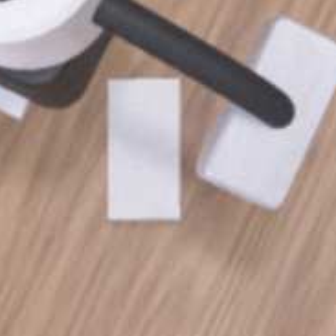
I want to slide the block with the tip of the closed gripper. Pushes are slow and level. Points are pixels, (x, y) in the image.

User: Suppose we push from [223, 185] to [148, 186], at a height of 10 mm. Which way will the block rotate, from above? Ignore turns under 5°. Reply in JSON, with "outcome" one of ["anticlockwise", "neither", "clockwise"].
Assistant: {"outcome": "clockwise"}
